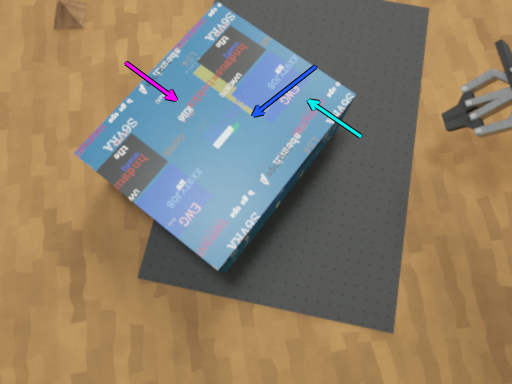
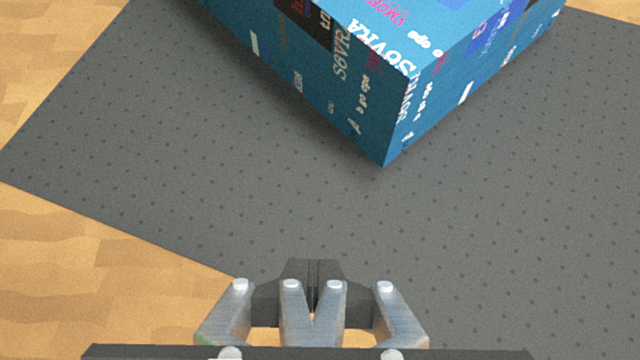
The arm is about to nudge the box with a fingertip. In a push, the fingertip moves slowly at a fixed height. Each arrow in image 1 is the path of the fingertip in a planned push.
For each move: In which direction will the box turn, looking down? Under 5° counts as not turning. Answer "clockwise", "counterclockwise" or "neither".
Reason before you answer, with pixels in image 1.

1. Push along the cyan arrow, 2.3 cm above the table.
Center of mass: [221, 139]
Path: [360, 136] to [309, 101]
Looking along the push, its line passes 10.4 cm right of the center of mass.
Pushing on the right turns it counterclockwise.
Answer: counterclockwise
